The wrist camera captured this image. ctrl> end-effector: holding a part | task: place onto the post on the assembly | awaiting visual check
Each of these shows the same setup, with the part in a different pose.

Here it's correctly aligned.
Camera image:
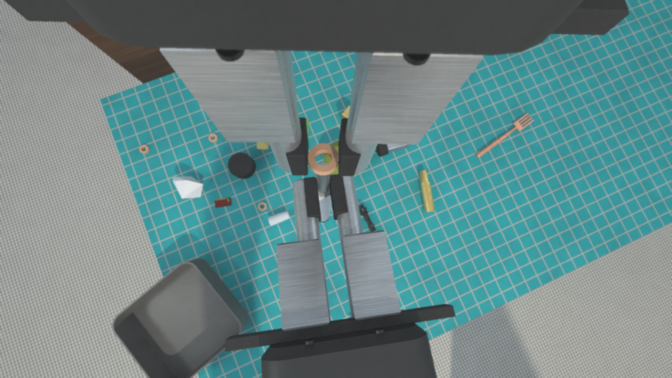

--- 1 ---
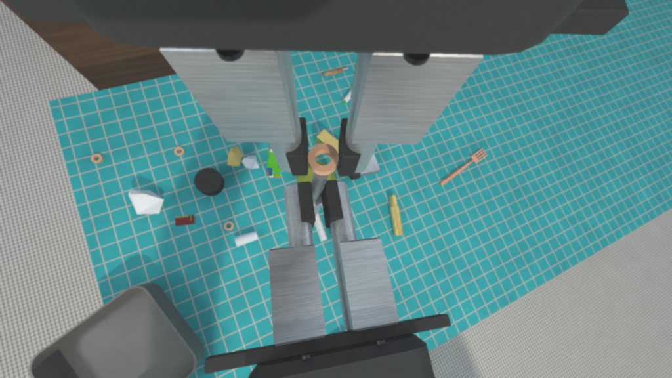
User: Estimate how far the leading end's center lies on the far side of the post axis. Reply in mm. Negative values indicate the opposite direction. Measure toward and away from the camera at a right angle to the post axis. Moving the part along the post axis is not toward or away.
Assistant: 2
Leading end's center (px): (323, 161)
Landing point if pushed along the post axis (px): (320, 169)
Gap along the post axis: 9 mm

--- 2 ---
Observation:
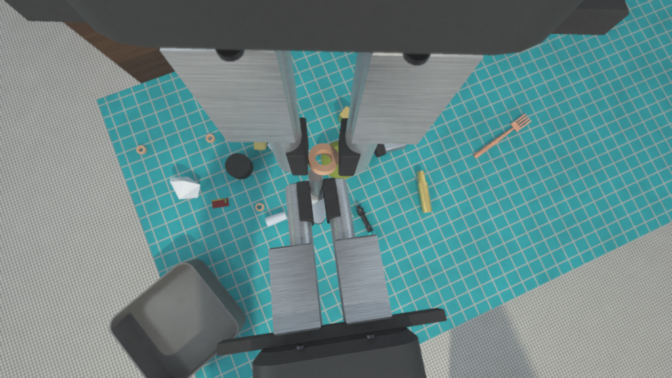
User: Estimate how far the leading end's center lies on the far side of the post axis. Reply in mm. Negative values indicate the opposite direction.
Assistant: 2
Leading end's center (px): (322, 161)
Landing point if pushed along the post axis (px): (322, 170)
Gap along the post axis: 13 mm
